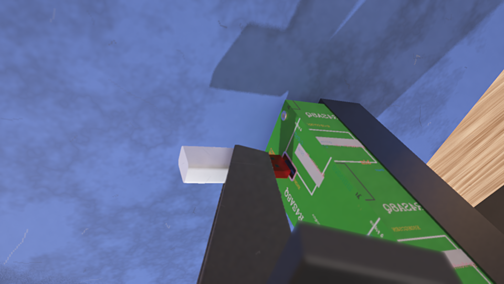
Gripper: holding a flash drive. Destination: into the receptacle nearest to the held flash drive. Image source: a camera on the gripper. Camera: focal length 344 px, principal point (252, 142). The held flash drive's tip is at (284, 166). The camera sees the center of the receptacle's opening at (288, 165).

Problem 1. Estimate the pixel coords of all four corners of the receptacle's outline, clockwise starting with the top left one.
(284, 152), (296, 170), (292, 179), (280, 161)
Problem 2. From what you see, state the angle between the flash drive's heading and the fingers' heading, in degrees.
70.2°
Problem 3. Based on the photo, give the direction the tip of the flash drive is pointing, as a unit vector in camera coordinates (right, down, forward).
[0.90, 0.05, 0.43]
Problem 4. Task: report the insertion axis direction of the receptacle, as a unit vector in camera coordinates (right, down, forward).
[0.90, 0.05, 0.43]
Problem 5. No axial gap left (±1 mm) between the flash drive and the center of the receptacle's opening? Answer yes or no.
yes
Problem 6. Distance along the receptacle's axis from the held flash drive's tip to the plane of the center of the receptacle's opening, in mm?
0 mm
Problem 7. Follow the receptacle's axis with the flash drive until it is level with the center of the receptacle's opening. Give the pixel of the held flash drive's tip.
(284, 166)
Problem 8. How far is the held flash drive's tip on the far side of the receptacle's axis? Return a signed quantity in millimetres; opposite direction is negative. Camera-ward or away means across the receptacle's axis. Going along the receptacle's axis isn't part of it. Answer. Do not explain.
3
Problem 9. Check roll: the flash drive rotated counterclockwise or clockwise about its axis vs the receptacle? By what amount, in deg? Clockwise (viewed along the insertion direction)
counterclockwise, 0.9°
